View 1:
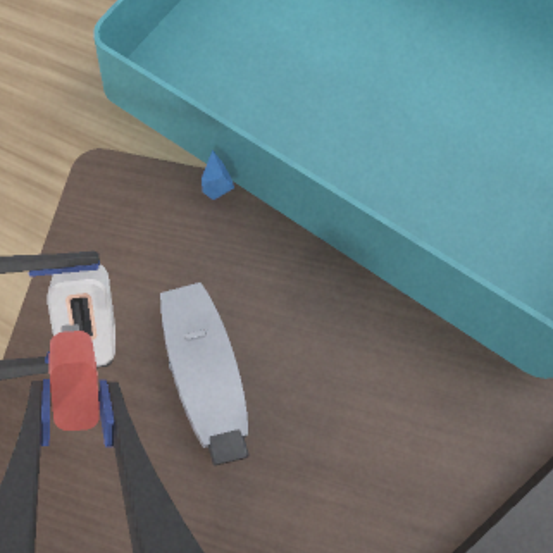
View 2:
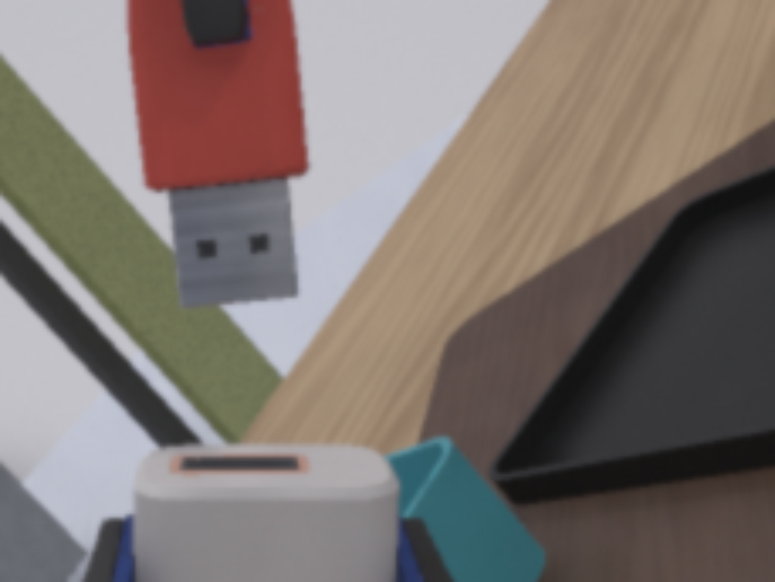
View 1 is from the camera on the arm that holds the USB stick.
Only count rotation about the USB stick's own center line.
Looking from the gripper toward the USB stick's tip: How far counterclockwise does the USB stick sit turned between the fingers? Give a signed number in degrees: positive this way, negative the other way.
5.3

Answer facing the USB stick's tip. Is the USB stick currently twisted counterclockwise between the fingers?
no

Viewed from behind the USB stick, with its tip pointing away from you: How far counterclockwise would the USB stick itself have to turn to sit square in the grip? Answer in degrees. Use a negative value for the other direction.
-5.3
